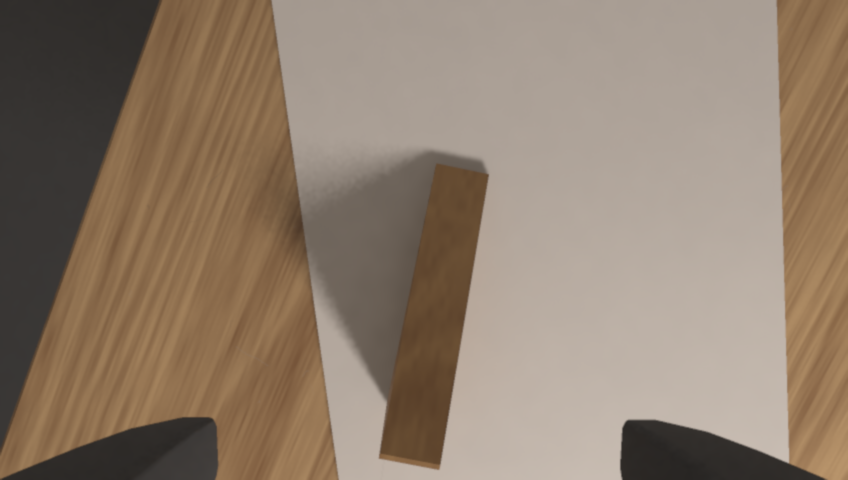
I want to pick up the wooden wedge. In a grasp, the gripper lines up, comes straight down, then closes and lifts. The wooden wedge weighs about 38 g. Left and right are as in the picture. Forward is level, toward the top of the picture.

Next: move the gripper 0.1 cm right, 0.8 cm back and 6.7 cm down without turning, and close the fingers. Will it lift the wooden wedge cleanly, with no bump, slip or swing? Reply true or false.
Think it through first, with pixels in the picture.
Open fingertips: (286, 375) and (556, 377)
Their height above the table: 4.5 cm
Way in: clear.
Between the pads: nothing. They close 0.6 cm short of it.
Answer: false

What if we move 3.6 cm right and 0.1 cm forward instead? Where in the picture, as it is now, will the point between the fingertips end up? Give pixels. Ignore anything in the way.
(568, 442)

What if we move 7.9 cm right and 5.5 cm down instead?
(656, 366)

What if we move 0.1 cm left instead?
(415, 446)

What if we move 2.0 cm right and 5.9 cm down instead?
(478, 362)
